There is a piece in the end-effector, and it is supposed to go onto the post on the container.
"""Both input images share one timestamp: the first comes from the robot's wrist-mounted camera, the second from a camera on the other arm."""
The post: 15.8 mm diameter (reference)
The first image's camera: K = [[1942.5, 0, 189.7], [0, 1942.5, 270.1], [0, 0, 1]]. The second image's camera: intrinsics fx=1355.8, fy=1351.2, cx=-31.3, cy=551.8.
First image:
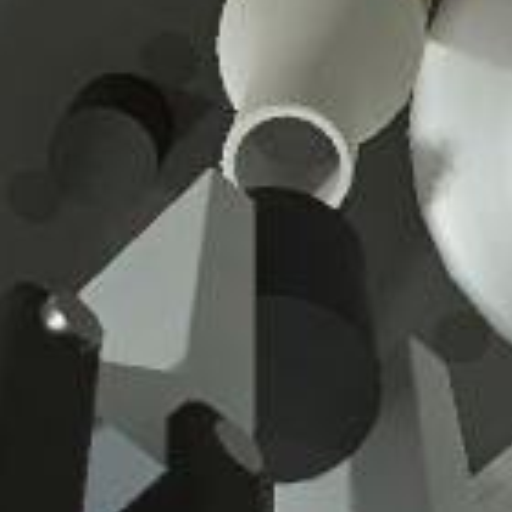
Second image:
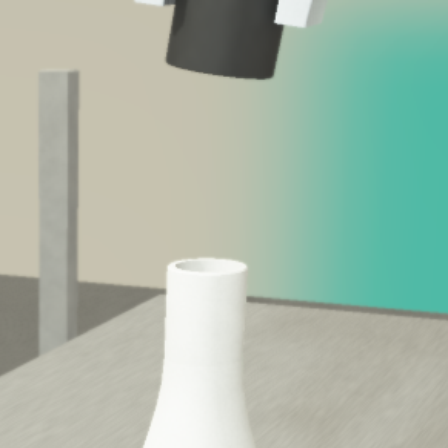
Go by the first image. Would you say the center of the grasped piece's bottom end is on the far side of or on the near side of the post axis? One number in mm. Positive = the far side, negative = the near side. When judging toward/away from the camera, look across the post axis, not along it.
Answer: -1.5
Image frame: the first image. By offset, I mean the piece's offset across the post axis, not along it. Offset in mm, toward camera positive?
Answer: 1.5 mm
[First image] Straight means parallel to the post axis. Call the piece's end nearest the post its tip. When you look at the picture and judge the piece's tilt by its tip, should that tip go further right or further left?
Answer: The tip should go further right.
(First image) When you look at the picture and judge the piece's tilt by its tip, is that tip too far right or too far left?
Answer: The tip is too far left.
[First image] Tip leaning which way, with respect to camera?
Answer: Toward the camera.
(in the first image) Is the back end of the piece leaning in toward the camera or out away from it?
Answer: away
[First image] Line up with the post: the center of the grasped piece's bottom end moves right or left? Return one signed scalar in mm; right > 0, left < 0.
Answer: -1.0
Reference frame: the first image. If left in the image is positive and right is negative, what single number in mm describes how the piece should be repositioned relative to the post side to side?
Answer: +1.0 mm
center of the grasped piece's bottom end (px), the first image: (267, 275)
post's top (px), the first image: (287, 167)
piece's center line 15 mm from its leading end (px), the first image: (268, 352)
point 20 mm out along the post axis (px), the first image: (271, 227)
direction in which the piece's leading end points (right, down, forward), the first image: [0.03, -0.48, 0.88]
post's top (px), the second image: (207, 265)
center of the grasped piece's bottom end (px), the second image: (218, 70)
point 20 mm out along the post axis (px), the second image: (212, 162)
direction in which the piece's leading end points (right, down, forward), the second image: [-0.12, 0.89, 0.44]
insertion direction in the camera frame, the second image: [0.02, 0.92, 0.39]
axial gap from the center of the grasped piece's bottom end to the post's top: 36.8 mm
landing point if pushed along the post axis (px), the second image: (210, 264)
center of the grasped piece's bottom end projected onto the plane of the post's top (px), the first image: (298, 158)
